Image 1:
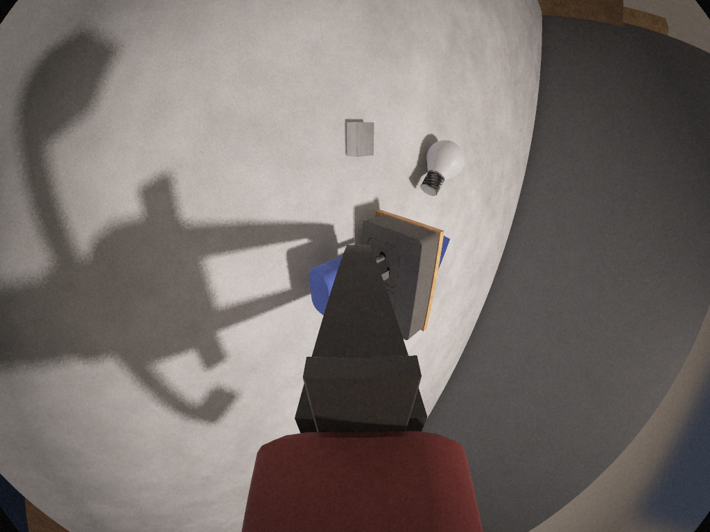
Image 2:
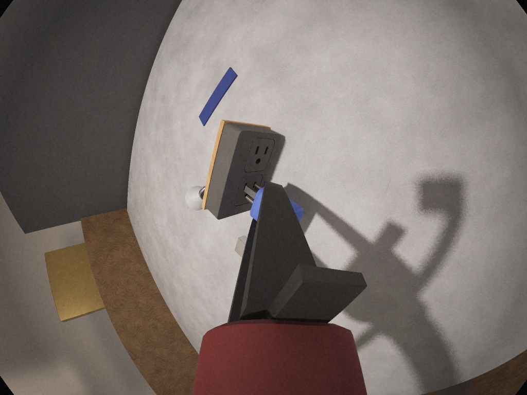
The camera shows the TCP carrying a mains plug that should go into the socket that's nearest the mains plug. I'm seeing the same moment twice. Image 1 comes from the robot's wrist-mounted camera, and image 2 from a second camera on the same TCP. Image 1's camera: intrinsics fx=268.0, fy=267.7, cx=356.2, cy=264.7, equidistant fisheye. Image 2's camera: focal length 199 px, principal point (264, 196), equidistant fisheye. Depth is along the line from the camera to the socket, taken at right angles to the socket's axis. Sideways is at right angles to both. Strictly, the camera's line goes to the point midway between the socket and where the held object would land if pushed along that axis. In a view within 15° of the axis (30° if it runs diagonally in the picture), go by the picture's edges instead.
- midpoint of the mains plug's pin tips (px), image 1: (382, 264)
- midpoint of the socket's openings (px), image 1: (382, 262)
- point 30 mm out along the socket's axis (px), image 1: (351, 277)
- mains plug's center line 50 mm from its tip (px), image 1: (327, 291)
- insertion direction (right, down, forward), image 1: [0.74, -0.33, 0.59]
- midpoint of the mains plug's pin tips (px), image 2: (248, 191)
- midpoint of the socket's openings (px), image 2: (248, 190)
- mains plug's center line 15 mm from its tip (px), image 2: (259, 199)
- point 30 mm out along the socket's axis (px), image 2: (270, 206)
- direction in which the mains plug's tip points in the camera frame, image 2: [-0.70, -0.52, 0.48]
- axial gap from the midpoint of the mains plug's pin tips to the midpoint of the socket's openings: 2.0 mm
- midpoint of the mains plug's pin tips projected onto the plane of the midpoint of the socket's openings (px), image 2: (247, 190)
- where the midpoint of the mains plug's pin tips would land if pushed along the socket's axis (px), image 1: (384, 263)
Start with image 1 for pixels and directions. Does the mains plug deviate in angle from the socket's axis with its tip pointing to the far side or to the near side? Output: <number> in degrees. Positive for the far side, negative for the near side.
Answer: 0.0
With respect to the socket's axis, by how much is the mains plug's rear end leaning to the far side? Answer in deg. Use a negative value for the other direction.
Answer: 0.0
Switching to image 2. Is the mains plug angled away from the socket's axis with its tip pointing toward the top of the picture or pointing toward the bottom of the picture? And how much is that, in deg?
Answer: 0.0 degrees
